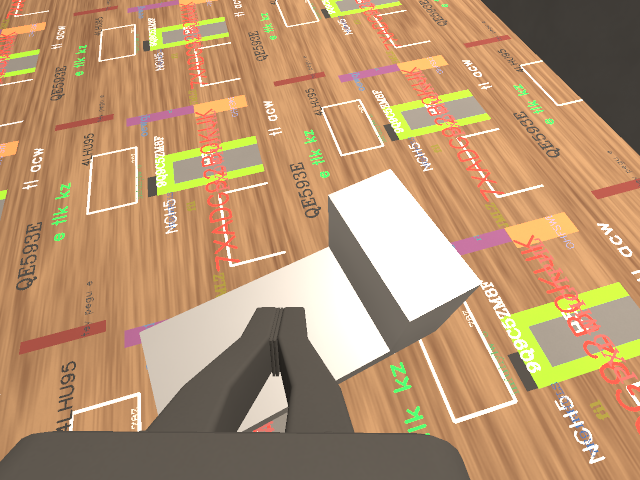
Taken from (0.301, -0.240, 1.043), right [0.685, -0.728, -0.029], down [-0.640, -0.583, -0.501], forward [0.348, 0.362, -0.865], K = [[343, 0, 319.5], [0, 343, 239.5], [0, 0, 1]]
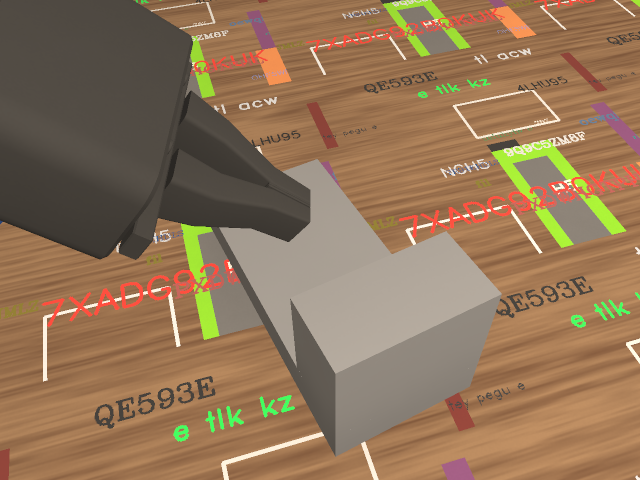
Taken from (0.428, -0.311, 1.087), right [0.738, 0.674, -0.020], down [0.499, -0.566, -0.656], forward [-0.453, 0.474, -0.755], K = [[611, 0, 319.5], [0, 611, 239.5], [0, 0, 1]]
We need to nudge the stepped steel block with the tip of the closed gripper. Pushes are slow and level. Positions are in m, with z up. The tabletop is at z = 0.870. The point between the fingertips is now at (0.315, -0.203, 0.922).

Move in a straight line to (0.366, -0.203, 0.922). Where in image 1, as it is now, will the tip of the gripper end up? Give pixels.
(370, 235)

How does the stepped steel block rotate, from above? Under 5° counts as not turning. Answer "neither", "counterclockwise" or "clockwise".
neither
